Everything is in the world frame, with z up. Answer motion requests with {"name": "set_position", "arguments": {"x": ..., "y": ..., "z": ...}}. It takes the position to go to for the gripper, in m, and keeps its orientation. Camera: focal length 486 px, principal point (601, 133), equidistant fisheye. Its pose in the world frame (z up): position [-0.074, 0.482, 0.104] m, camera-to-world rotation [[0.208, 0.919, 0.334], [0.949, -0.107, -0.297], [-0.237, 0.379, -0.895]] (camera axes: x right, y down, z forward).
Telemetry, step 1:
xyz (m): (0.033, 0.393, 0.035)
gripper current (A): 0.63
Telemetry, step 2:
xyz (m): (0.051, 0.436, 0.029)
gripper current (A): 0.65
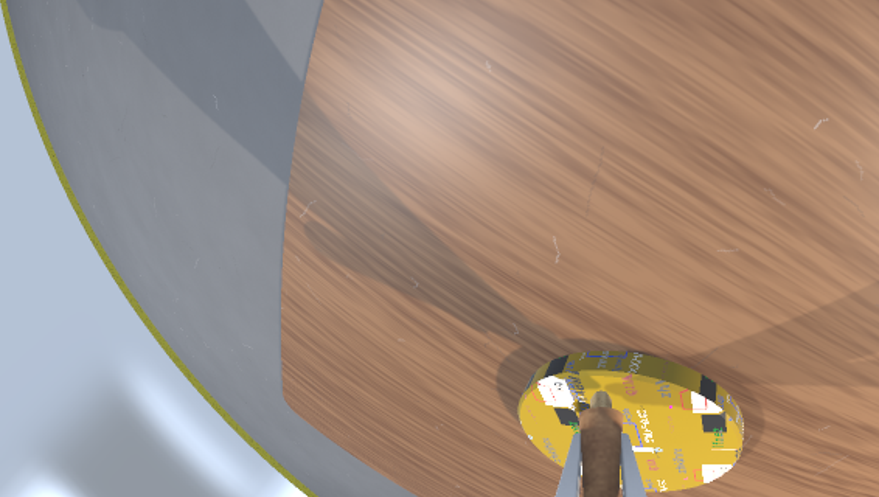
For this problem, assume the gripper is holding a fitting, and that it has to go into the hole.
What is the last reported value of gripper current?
0.65 A
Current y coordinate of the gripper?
0.436
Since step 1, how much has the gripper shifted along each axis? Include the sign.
(0.018, 0.043, -0.006)
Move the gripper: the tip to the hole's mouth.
{"name": "set_position", "arguments": {"x": 0.063, "y": 0.426, "z": 0.026}}
